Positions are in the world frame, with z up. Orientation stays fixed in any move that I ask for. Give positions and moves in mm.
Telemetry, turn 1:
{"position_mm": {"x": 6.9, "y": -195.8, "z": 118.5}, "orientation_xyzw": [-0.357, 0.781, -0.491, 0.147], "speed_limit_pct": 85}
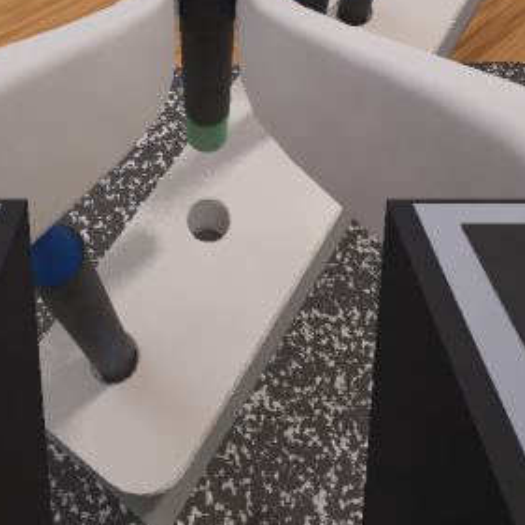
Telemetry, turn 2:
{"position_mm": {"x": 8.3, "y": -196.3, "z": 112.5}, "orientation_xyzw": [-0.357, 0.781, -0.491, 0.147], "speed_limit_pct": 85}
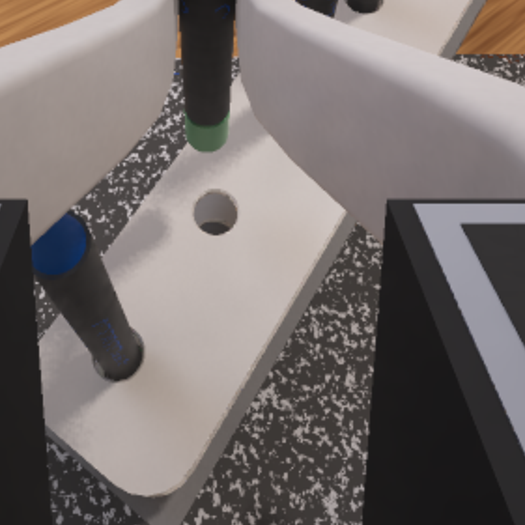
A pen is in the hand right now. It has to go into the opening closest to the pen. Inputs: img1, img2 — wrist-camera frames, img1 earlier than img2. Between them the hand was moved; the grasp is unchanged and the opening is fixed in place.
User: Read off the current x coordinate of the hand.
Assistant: 8.3 mm
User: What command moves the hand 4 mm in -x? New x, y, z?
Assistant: {"x": 4.3, "y": -196.3, "z": 112.5}
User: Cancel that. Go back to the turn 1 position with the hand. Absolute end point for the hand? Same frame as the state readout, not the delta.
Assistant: {"x": 6.9, "y": -195.8, "z": 118.5}
